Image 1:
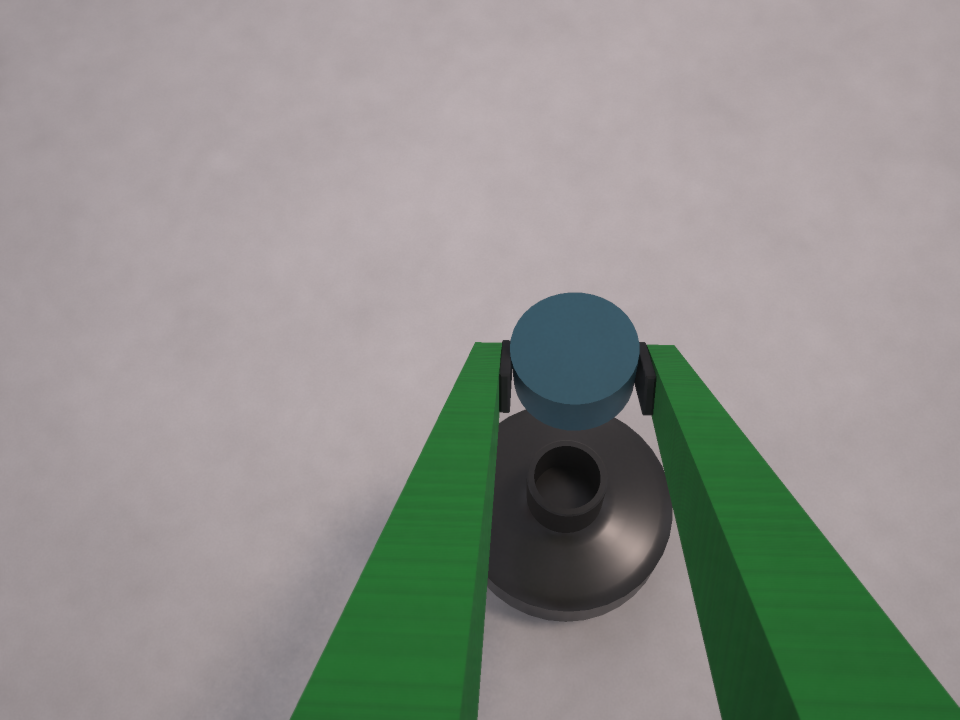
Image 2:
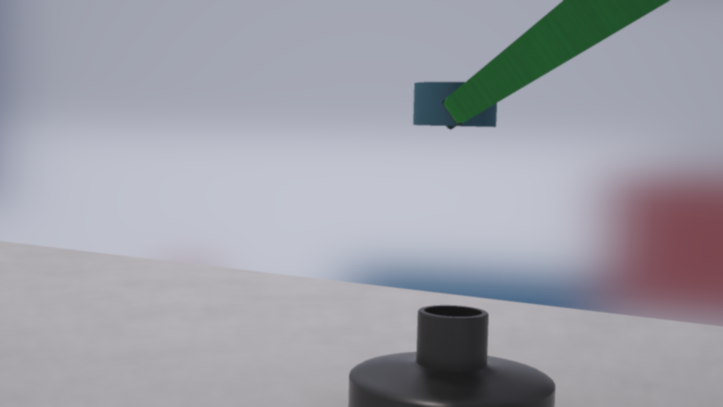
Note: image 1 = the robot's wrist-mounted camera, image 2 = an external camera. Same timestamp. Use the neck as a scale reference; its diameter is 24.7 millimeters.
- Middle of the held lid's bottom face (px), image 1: (573, 375)
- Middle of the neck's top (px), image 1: (567, 476)
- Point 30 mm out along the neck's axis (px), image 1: (572, 438)
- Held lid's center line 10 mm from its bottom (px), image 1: (573, 355)
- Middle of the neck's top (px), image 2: (453, 311)
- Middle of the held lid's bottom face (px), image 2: (454, 126)
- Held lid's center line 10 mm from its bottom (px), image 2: (455, 96)
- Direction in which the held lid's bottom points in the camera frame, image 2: [-0.02, 1.00, 0.10]
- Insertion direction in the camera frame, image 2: [-0.03, 1.00, 0.05]
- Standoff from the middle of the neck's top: 64.0 mm
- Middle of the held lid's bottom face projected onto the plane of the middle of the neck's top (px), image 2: (448, 311)
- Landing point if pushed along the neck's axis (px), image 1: (561, 471)
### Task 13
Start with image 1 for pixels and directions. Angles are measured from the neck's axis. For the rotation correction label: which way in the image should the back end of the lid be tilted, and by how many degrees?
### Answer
Right, 3°
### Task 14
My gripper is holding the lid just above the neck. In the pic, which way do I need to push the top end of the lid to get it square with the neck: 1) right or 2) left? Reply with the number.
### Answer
1
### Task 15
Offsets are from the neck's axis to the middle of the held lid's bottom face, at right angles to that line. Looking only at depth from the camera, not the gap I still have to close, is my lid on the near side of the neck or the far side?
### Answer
It's on the far side.
